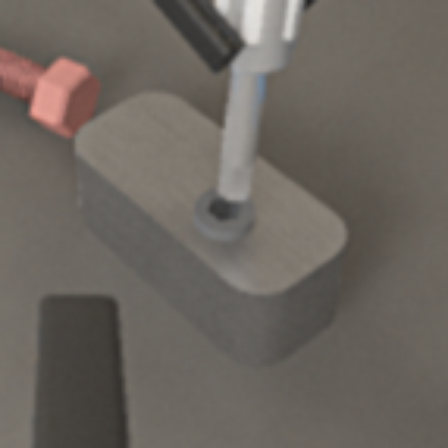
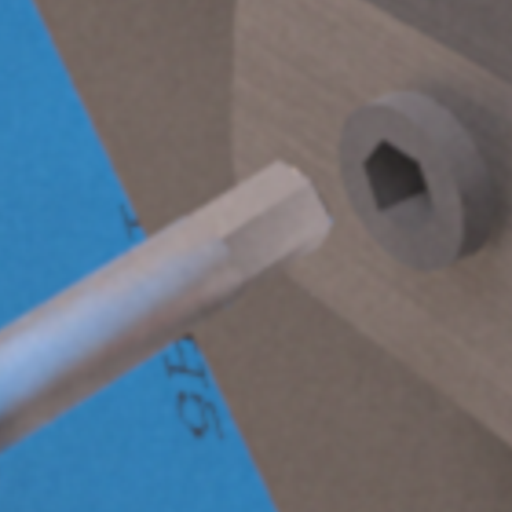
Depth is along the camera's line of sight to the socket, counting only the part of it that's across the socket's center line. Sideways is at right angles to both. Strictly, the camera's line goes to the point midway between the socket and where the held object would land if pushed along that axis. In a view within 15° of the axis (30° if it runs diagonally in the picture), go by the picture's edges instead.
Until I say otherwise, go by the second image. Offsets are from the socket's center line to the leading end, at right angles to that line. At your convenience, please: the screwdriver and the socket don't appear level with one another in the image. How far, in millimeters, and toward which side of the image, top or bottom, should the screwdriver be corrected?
Toward the bottom, 2.1 mm

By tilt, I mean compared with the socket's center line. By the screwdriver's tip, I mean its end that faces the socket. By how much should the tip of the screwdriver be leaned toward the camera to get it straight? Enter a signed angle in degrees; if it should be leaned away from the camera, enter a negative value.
-4°

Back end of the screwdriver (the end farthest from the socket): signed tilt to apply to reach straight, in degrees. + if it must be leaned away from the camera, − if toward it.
-4°

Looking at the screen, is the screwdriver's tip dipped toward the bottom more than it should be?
No

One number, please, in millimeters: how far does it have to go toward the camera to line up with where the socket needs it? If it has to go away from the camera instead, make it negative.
+2.0 mm

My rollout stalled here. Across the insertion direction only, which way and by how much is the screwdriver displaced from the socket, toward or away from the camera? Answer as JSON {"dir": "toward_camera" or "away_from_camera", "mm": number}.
{"dir": "away_from_camera", "mm": 2.0}

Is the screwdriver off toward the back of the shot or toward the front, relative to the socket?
Toward the back
